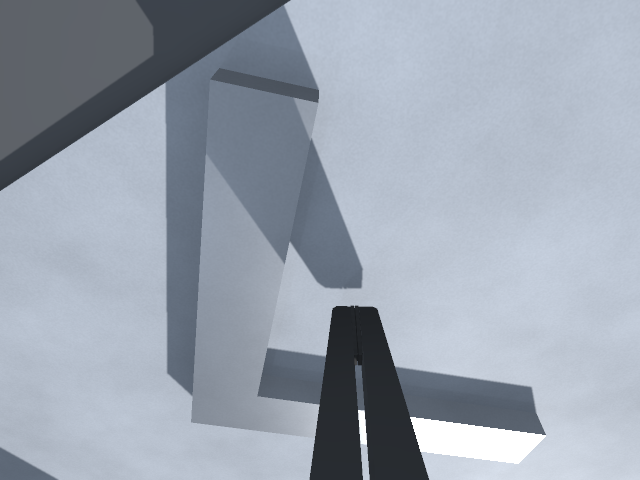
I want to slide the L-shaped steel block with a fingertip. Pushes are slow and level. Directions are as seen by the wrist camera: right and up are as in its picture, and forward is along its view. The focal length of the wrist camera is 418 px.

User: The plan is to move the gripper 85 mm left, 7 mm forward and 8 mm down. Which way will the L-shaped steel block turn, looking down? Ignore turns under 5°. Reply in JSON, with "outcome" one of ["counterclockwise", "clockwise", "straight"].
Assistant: {"outcome": "counterclockwise"}
